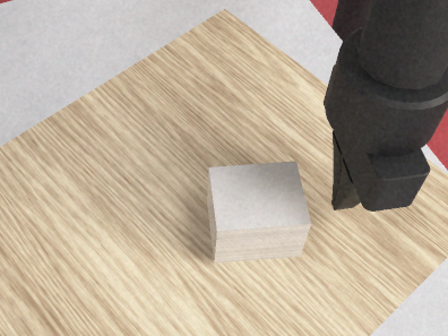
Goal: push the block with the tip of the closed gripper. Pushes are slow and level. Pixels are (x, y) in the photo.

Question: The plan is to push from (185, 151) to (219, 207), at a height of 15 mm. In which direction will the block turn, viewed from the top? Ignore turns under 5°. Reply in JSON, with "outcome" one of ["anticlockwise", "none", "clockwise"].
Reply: {"outcome": "anticlockwise"}
